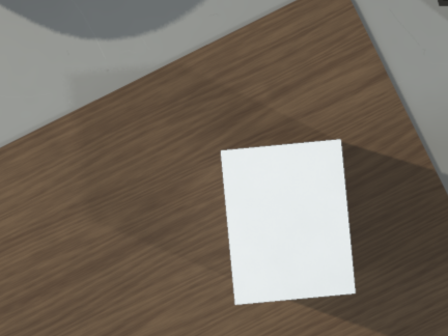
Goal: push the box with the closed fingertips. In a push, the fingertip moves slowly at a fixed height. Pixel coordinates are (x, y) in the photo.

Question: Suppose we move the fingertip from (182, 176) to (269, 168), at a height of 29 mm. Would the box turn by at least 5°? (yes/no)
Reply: yes
